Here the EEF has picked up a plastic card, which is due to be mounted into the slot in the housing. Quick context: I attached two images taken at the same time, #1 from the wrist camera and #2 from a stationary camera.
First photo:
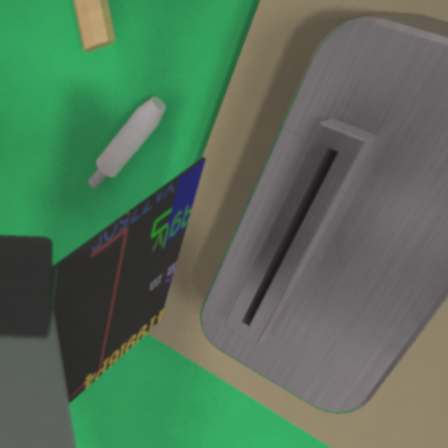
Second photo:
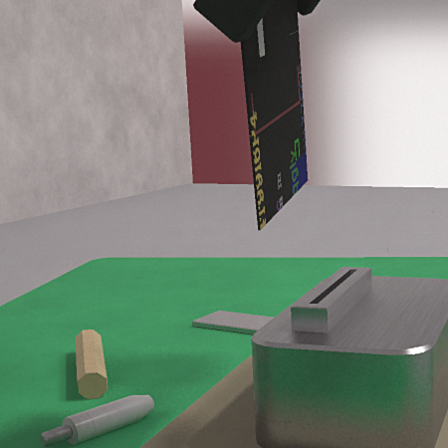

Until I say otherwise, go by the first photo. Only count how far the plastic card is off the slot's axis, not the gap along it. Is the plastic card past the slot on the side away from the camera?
Yes
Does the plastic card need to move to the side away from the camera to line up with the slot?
No
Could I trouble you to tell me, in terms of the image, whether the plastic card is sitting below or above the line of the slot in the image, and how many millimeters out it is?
Above, 13.8 mm
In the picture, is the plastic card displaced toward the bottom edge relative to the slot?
No
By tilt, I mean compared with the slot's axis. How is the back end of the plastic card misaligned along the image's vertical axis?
Tilted down
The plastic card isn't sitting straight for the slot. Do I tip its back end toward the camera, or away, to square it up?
Toward
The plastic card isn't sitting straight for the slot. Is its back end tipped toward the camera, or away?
Away
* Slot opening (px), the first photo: [284, 245]
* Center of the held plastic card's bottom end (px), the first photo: [179, 248]
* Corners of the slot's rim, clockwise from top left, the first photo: [328, 147], [338, 151], [249, 326], [241, 321]
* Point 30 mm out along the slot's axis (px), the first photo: [237, 275]
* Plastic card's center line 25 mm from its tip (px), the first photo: [125, 293]
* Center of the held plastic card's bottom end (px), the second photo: [285, 203]
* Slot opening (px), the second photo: [335, 284]
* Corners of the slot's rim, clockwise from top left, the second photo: [308, 303], [350, 269], [357, 269], [317, 303]
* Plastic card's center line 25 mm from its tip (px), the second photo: [279, 134]
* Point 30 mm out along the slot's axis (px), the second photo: [333, 202]
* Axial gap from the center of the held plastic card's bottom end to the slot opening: 29.4 mm
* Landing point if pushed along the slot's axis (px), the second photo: [287, 283]
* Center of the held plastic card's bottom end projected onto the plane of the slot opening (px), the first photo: [229, 223]
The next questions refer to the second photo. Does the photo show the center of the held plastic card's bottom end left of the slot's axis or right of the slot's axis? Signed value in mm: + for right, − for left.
-17.4
